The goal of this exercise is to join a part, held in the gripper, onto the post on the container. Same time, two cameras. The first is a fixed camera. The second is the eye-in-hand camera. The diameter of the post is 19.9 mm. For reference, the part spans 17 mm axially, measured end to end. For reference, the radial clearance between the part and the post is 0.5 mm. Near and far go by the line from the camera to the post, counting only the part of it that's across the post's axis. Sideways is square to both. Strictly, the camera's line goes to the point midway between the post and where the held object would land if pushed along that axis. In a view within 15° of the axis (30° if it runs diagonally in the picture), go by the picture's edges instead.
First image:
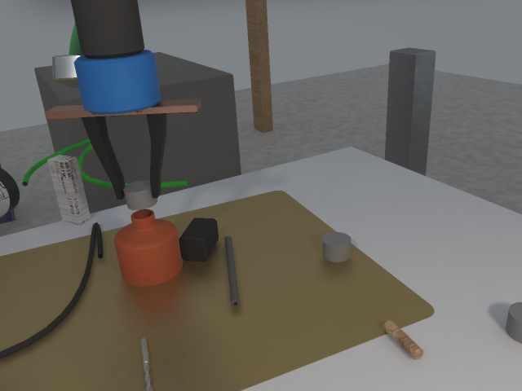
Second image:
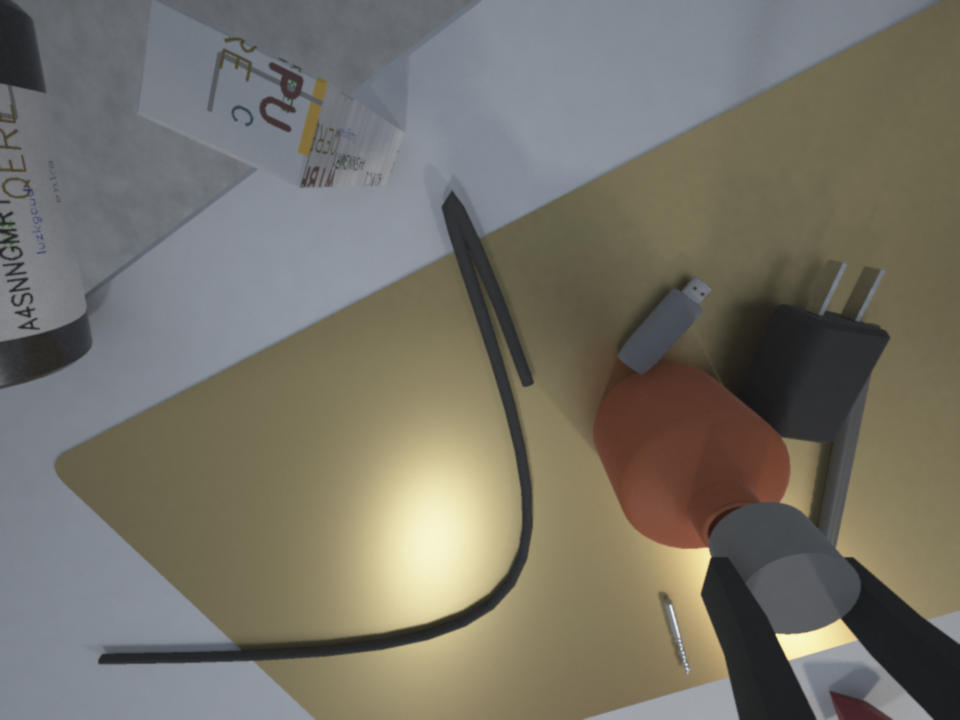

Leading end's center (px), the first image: (142,203)
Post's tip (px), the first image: (142,214)
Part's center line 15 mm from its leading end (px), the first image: (138,187)
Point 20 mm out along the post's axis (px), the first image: (138,193)
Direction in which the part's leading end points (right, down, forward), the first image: [0.12, 0.91, 0.39]
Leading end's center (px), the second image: (759,540)
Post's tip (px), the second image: (736,529)
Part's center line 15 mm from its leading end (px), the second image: (794,589)
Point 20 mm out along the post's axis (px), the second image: (782,590)
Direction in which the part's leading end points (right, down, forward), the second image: [0.06, -0.38, 0.93]
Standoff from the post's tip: 8.1 mm
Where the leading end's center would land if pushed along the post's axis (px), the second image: (741,518)
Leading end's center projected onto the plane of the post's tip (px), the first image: (144,212)
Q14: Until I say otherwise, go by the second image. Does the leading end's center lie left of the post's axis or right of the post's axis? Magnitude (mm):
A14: Right, 2.9 mm
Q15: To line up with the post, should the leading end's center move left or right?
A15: Left
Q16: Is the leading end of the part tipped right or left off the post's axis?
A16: Right
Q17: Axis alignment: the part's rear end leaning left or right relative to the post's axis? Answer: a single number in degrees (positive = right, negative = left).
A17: -2.3
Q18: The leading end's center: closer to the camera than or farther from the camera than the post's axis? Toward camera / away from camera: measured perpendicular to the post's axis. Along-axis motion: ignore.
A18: Closer
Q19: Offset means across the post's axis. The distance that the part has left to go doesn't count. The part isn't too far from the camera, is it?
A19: No, it isn't.
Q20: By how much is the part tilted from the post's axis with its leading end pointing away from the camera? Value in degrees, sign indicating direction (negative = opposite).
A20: 2.3
